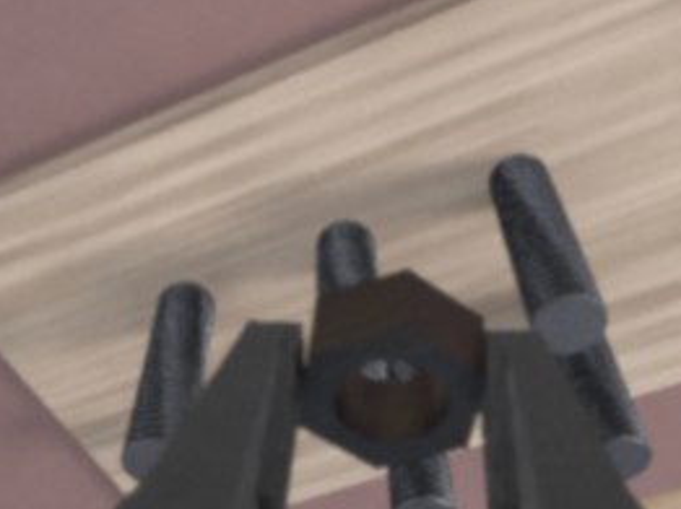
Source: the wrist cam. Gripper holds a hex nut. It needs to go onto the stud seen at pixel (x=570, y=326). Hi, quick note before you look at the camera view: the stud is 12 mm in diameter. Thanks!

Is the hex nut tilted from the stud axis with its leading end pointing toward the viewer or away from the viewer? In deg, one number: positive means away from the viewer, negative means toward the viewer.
0
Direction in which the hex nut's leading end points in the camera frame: [0.05, -0.63, 0.78]
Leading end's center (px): (393, 341)
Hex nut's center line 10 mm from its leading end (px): (390, 402)
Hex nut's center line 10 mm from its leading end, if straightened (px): (399, 400)
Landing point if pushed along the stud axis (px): (382, 234)
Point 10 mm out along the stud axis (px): (586, 370)
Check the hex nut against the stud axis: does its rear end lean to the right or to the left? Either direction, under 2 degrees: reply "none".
Left
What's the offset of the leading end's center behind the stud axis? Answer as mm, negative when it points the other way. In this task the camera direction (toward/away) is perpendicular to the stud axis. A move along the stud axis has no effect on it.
-24.0
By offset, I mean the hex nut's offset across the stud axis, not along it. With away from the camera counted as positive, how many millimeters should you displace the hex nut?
24.0 mm
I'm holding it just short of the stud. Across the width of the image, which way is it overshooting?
To the left.
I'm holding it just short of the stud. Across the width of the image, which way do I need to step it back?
To the right.
